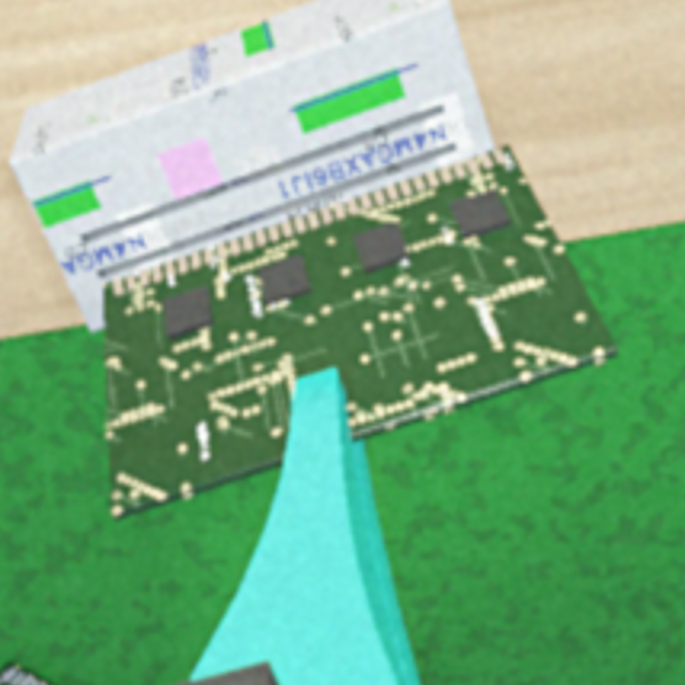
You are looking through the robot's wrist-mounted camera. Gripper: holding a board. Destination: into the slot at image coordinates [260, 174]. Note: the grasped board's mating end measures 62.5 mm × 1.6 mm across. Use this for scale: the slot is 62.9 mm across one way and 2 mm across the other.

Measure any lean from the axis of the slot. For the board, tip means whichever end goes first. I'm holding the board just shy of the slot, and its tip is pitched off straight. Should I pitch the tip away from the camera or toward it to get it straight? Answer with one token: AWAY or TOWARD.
AWAY
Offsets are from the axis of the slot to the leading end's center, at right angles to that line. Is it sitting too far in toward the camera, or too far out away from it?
Too far in toward the camera
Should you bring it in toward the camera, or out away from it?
Out away from it
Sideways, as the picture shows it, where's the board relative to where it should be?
Too far right
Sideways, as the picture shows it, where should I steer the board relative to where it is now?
Further left
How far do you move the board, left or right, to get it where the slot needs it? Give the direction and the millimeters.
5 mm left
